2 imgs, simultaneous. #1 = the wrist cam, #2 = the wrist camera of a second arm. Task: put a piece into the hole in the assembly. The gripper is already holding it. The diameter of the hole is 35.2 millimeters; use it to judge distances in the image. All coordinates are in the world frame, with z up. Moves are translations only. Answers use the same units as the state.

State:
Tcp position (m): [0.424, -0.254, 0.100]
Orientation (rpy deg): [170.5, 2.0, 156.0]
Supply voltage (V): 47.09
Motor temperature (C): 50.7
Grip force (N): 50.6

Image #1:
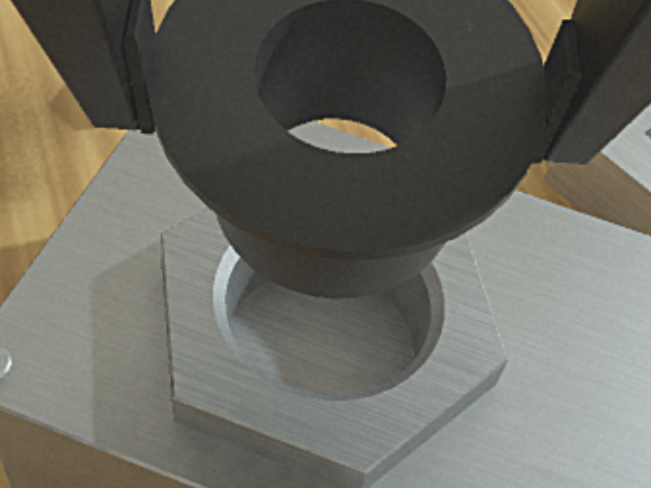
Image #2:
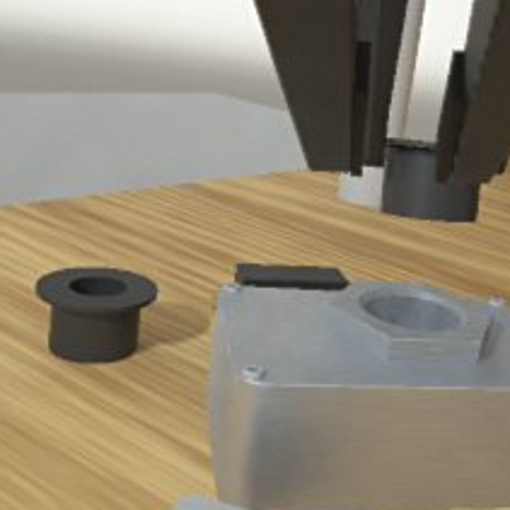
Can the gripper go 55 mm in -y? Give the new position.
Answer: [0.424, -0.309, 0.100]
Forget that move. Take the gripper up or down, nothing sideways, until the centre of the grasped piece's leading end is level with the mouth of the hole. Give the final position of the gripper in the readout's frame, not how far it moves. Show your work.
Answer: Now at [0.424, -0.254, 0.100]
Move by [0.000, 0.000, -0.033]
x: 0.424 + 0.000 = 0.424
y: -0.254 + 0.000 = -0.254
z: 0.100 - 0.033 = 0.067
So: [0.424, -0.254, 0.067]
